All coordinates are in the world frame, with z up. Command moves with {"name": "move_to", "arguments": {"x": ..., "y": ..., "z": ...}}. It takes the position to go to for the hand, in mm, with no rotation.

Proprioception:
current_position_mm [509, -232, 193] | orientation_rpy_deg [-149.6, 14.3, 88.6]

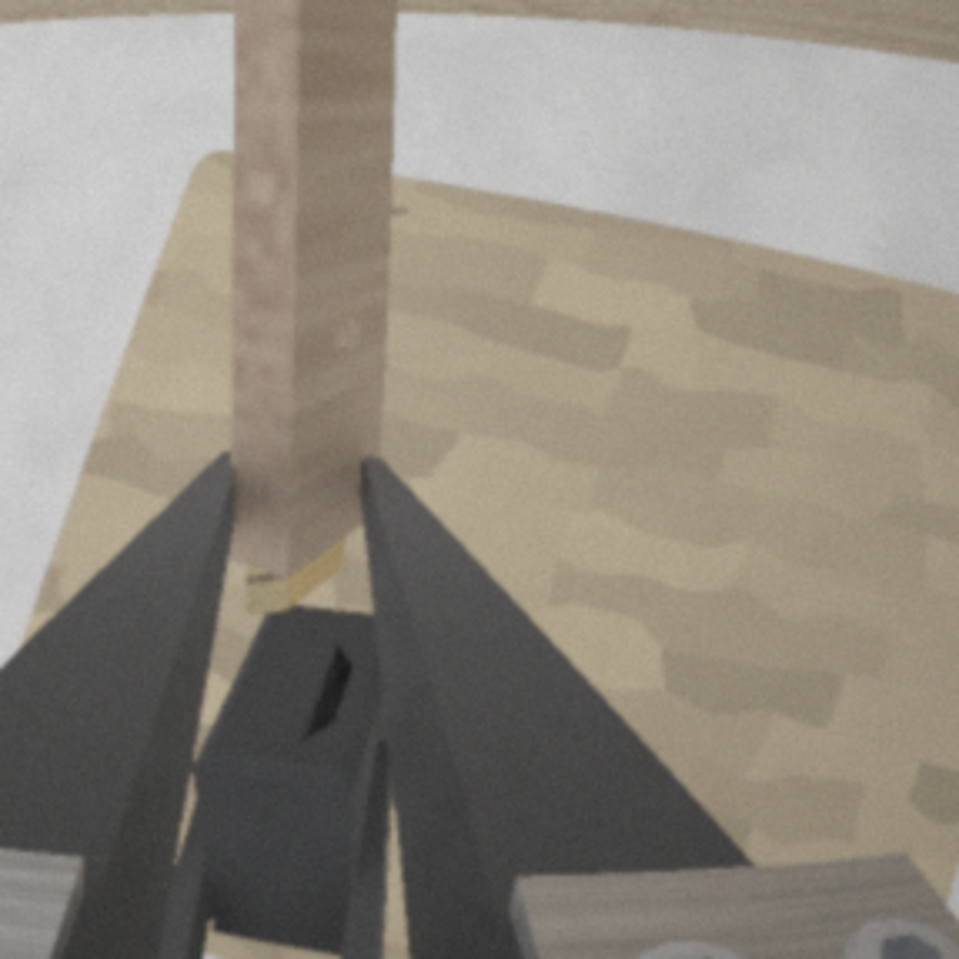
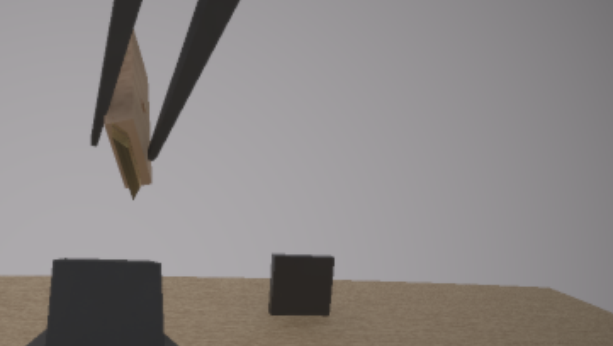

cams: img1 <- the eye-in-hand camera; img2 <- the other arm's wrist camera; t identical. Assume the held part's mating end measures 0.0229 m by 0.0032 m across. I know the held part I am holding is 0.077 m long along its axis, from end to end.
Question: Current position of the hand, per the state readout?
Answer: [509, -232, 193]
